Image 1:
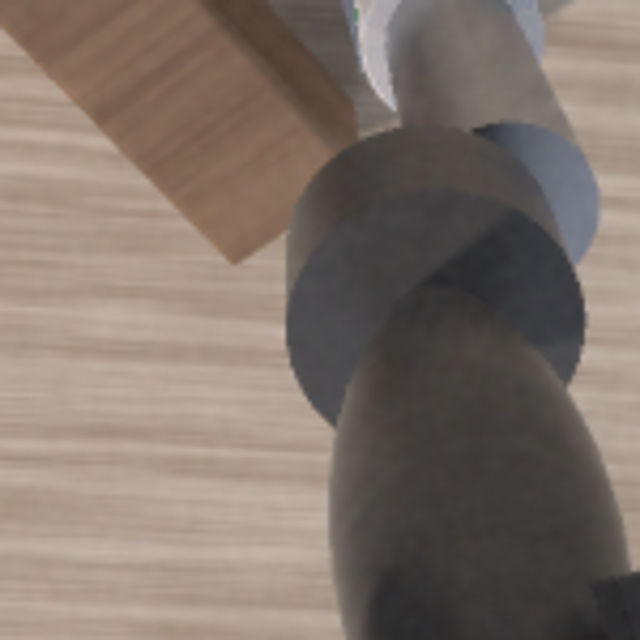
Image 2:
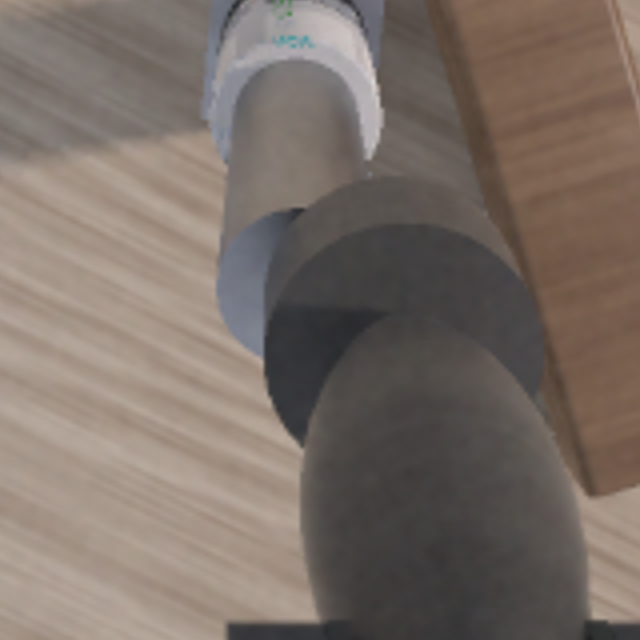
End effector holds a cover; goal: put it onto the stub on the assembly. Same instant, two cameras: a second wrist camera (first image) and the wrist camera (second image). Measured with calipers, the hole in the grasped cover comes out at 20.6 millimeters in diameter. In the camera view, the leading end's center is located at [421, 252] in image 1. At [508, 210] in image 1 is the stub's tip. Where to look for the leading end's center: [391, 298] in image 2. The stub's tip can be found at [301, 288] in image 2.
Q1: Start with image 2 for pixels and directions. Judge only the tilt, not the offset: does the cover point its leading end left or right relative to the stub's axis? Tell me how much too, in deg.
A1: left, 1 deg

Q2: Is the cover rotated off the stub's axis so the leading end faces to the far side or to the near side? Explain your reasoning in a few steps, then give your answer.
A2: If it were straight, the cover would be seen about 23° from end-on
It's seen about 20° from end-on
Its rear end leans 23 - 20 = 3° to the near side, so its leading end points to the far side
So: far side
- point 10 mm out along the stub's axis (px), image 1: [519, 245]
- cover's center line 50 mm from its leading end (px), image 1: [473, 528]
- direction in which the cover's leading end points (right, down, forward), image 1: [-0.01, -0.32, 0.95]
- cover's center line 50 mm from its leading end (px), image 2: [436, 511]
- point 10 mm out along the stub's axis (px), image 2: [303, 324]
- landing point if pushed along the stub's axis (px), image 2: [389, 288]
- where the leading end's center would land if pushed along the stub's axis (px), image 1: [419, 242]
